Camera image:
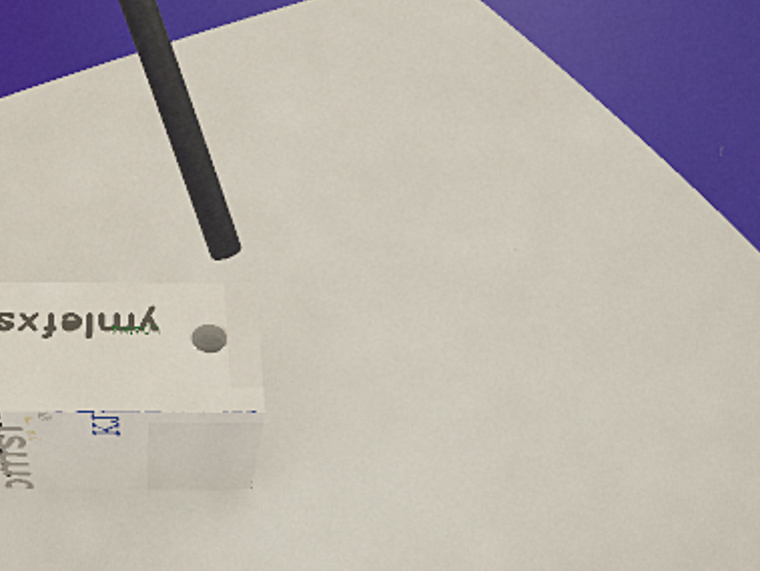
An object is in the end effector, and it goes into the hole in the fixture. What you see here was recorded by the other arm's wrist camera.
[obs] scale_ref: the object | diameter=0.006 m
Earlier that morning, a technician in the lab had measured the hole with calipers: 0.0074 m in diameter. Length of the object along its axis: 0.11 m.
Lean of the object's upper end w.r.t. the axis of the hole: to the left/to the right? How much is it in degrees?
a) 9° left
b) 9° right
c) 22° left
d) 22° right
c
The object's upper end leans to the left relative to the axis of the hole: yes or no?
yes
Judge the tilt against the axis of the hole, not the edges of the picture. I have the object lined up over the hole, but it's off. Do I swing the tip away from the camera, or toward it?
Away from the camera.
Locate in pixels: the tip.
(226,252)
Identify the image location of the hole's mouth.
(209,336)
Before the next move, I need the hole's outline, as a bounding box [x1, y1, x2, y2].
[191, 322, 227, 351]
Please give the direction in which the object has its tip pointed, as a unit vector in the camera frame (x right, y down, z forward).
[0.33, 0.86, 0.39]
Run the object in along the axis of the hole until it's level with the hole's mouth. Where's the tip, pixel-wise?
(217,339)
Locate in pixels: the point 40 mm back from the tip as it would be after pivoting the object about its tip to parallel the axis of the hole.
(240,84)
